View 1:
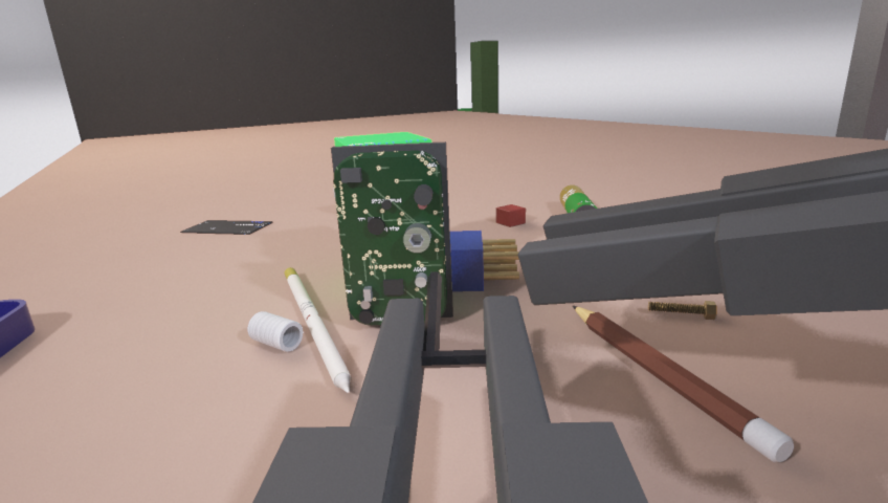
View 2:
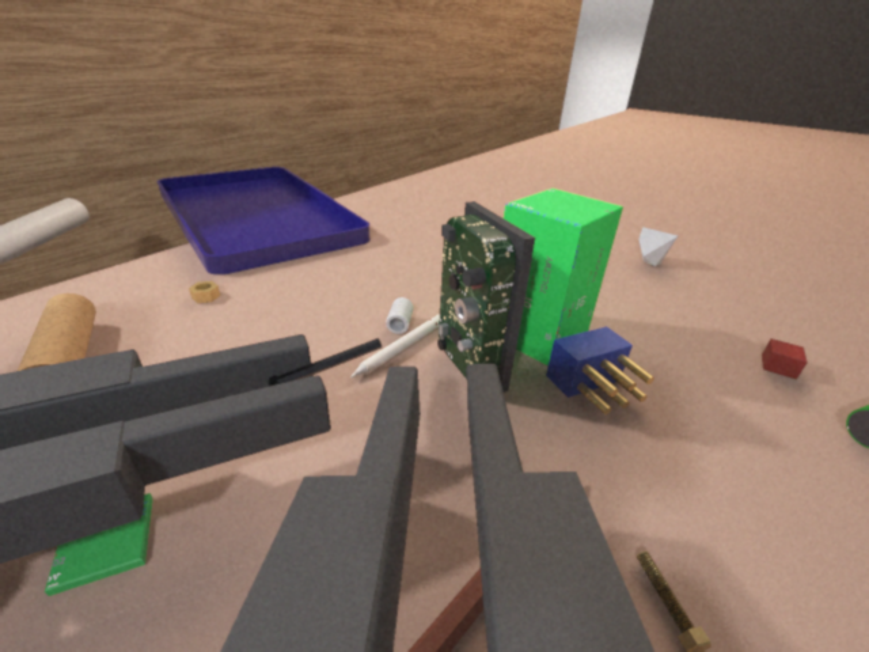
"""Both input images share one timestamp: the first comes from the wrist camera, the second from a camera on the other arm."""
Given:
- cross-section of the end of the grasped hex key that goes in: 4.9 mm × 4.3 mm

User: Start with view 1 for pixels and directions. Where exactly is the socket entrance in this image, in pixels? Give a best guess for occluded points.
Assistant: (416, 240)
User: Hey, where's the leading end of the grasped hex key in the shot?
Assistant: (435, 276)
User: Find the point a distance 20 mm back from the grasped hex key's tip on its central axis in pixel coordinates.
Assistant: (433, 308)
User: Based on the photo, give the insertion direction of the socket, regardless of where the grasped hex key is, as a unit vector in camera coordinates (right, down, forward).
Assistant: [0.03, -0.32, 0.95]
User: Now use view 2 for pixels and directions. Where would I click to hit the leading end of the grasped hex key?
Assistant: (380, 342)
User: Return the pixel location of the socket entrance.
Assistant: (460, 311)
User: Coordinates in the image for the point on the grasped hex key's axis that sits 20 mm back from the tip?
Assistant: (335, 360)
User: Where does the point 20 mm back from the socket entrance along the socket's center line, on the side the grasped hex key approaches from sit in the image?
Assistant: (422, 319)
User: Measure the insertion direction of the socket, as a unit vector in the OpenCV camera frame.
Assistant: [0.90, -0.20, 0.38]
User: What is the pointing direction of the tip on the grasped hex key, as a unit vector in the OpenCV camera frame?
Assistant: [0.89, -0.35, 0.28]
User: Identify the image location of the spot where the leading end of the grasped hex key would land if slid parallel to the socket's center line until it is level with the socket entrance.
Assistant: (471, 322)
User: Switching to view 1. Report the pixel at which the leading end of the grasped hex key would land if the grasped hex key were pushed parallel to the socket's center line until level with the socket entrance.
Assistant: (439, 239)
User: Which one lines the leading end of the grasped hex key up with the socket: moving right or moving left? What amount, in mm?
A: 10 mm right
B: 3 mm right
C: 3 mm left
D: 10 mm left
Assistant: D
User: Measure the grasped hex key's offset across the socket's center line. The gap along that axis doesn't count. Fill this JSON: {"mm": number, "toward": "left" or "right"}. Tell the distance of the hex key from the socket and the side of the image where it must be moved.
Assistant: {"mm": 10, "toward": "left"}
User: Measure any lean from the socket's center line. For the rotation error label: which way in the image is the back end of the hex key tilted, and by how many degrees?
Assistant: Right, 3°
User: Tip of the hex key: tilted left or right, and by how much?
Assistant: Left by 3°
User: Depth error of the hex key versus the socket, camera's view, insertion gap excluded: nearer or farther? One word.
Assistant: nearer
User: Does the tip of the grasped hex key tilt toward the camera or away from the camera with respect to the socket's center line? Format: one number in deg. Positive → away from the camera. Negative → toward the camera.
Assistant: -10
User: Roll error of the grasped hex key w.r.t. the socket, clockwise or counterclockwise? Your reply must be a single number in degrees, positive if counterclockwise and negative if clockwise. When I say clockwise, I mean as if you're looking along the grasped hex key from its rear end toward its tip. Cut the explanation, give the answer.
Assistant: 0
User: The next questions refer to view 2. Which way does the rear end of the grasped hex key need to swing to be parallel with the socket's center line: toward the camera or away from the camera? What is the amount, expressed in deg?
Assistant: toward, 5 deg
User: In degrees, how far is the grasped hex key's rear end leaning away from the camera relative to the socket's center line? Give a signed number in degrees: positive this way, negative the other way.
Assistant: +5
